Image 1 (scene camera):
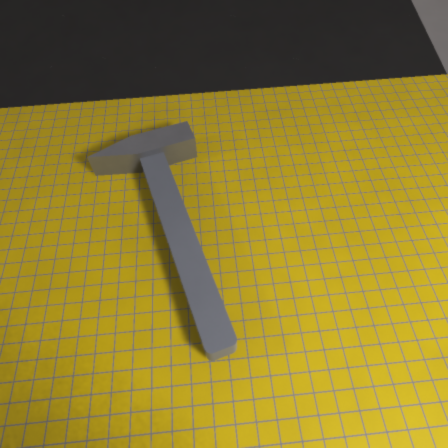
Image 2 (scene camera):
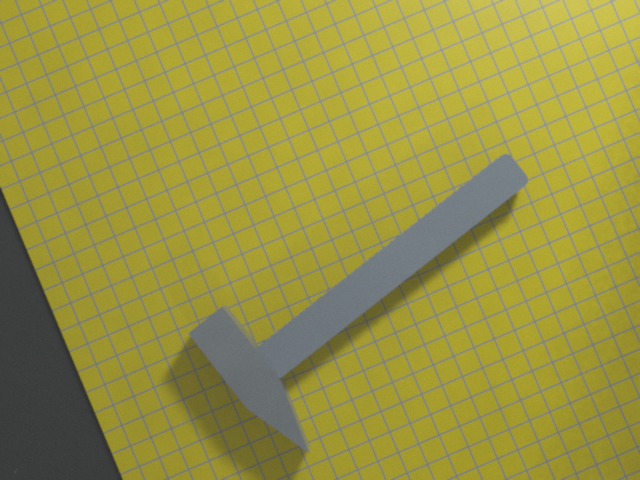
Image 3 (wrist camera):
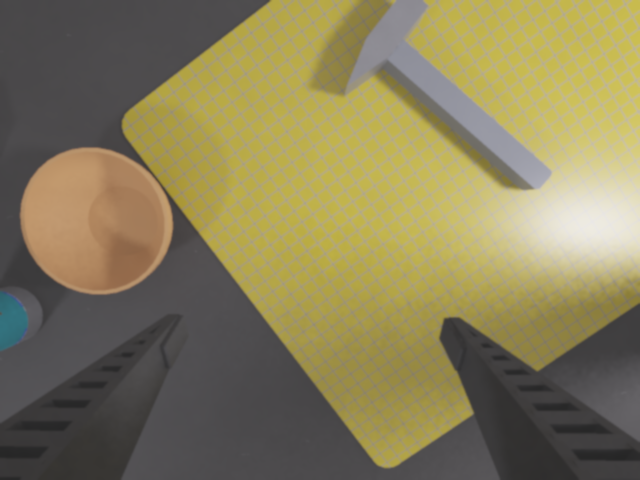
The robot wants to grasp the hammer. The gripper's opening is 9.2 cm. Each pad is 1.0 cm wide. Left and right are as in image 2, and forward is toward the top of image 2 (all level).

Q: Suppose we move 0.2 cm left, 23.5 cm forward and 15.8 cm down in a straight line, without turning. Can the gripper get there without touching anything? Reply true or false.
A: true
